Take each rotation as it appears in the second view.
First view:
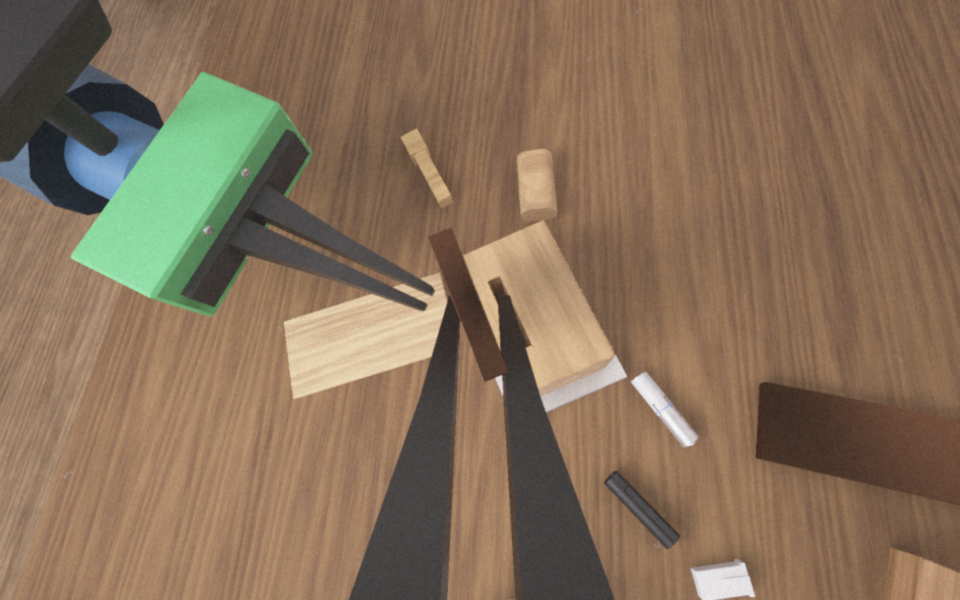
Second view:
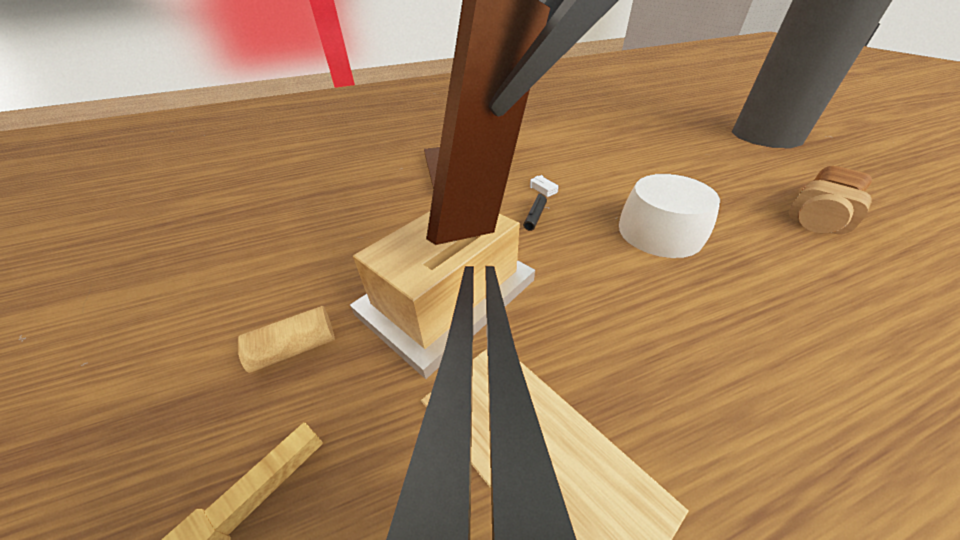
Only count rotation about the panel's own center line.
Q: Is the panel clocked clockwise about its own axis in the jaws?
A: no
